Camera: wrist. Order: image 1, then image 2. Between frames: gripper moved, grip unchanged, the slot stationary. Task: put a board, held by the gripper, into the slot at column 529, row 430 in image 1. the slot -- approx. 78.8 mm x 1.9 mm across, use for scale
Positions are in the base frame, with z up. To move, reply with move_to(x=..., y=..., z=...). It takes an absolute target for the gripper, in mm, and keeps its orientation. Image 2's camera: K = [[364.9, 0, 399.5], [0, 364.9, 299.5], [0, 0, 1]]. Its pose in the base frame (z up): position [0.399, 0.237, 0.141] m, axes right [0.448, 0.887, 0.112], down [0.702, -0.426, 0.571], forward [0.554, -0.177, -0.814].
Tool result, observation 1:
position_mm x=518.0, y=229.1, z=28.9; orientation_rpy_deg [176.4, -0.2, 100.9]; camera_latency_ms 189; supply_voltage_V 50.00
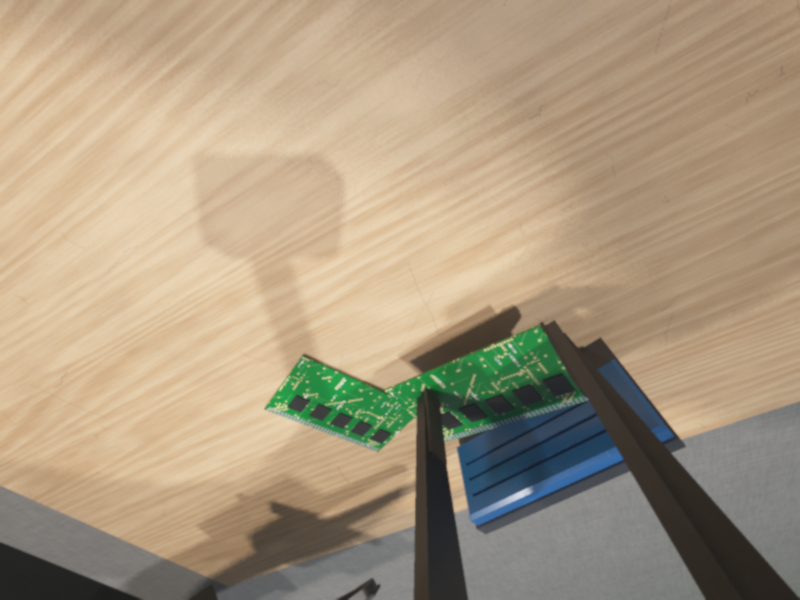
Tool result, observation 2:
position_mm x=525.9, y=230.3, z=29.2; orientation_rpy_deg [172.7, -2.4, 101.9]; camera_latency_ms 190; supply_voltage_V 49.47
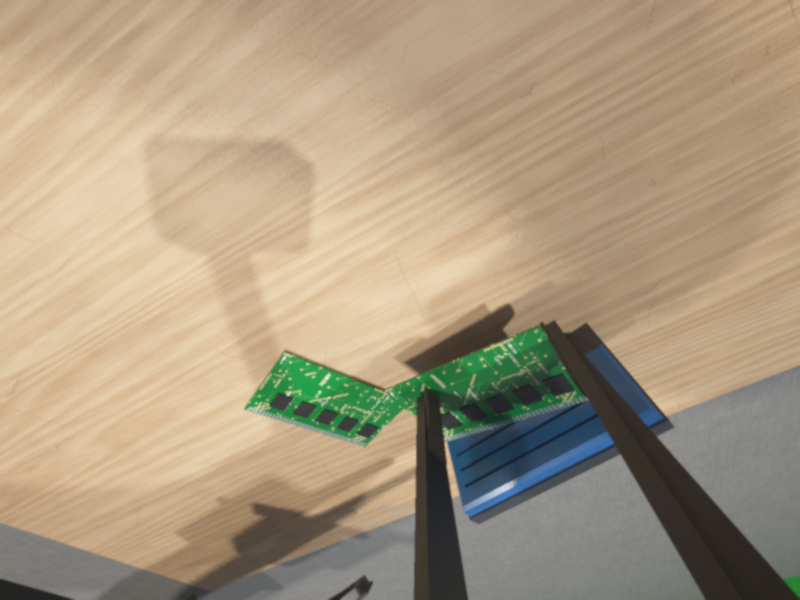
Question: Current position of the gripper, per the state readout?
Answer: x=525.9, y=230.3, z=29.2
